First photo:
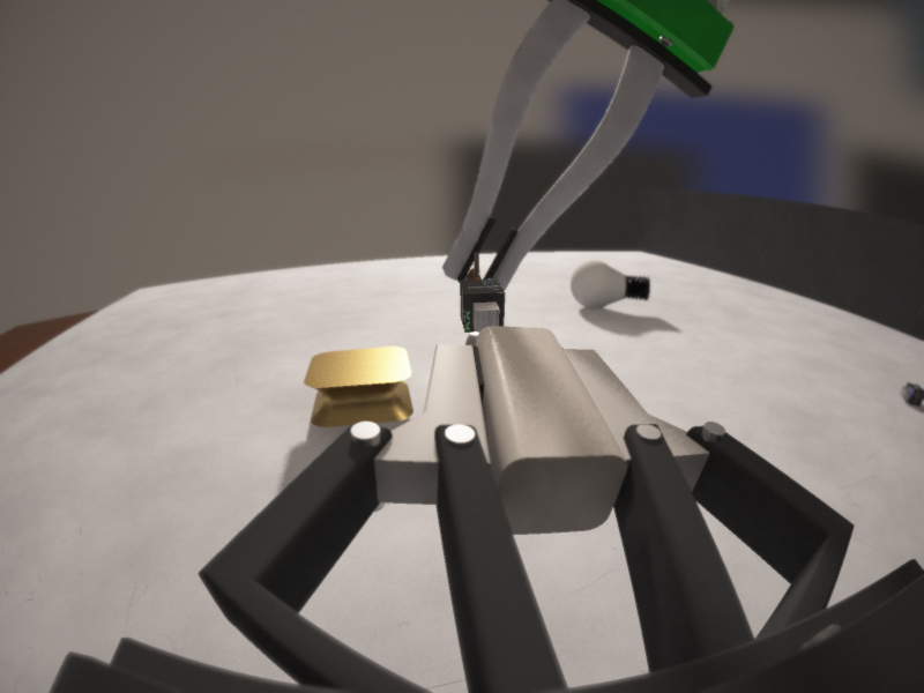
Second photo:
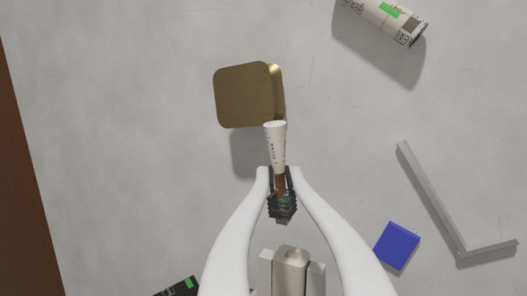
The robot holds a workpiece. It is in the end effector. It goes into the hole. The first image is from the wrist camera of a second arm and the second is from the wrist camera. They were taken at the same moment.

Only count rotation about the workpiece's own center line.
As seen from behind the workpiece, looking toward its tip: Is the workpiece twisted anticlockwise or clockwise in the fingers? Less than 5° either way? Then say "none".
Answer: clockwise
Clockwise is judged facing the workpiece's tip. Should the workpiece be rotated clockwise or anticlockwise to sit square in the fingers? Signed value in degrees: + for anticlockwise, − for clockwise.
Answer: -28
